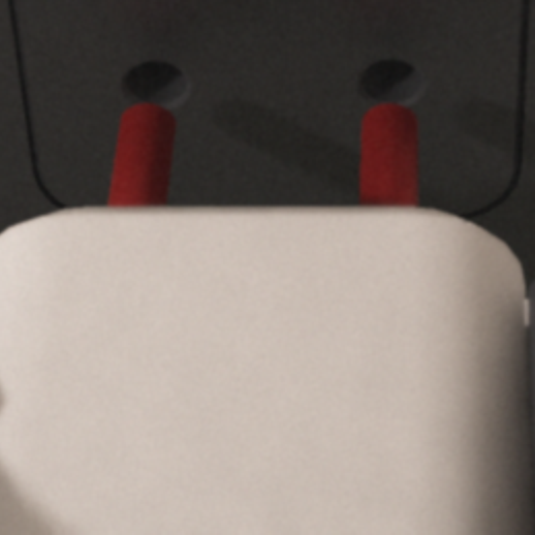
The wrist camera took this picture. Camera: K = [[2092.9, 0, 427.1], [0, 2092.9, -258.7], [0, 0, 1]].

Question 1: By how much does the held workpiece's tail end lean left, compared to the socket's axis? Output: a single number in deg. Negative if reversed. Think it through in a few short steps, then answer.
Tip at [269, 117]
30 mm back along its center line: [243, 455]
If it were straight, that would be at [250, 442]
The difference has a component of 6.0 px left
At about 14.87 px/mm, that's 6.0 / 14.87 = 0.4 mm
Its tail end leans asin(0.4 / 30) = 1° that way, so its tip points right
Answer: +1

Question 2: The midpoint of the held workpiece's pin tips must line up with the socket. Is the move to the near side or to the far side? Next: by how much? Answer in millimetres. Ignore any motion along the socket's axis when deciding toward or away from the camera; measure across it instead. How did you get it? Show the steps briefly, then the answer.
Tip at [269, 117], socket at [273, 85]
Gap along the axis ≈ 4.6 mm
Pushed straight in, it lands at [272, 75]
Its miss has a component of 9.5 px to the near side
Scale that way ≈ 8.9 px/mm
Offset = 9.5 / 8.9 = 1.1 mm
Answer: 1.1 mm to the far side

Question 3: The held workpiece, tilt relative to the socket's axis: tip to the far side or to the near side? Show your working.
Tip at [269, 117]
30 mm back along its center line: [243, 455]
If it were straight, that would be at [250, 442]
The difference has a component of 14.1 px to the far side
At about 9.16 px/mm, that's 14.1 / 9.16 = 1.5 mm
Its tail end leans asin(1.5 / 30) = 3° that way, so its tip points to the near side
Answer: Near side

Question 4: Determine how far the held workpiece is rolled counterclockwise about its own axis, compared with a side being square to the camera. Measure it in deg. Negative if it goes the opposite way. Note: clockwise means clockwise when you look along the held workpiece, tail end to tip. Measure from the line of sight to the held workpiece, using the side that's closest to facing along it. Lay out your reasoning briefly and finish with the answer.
Across its tip, its midline runs from [122, 117] to [416, 117]
Square to the camera, that would run from [122, 107] to [416, 127]
So it's rolled about 6° counterclockwise
Answer: +6
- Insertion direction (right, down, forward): [-0.02, -0.58, 0.81]
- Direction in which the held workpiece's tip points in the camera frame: [0.00, -0.62, 0.78]
